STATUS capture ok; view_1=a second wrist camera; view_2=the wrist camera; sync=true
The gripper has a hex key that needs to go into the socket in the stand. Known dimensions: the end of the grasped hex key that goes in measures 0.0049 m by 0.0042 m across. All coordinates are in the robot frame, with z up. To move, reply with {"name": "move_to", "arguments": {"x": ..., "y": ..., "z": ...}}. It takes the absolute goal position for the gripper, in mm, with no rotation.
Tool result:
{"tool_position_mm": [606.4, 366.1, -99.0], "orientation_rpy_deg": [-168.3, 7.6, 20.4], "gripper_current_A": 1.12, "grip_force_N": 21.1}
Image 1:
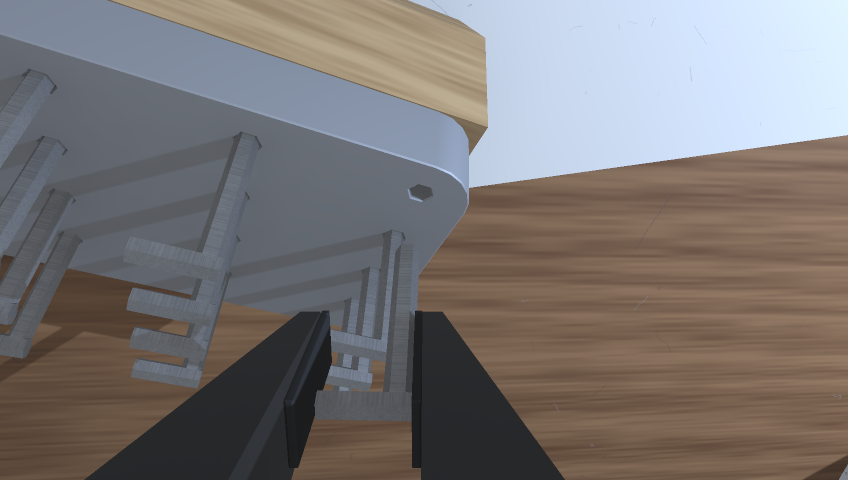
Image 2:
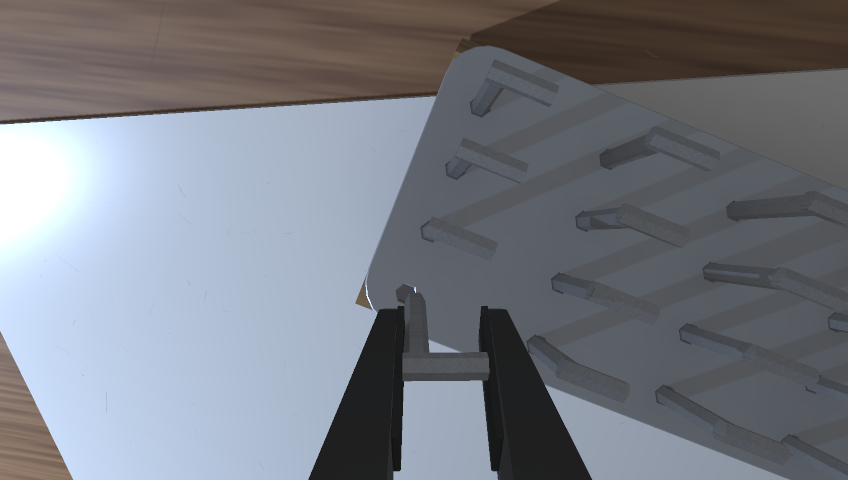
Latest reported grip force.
21.1 N
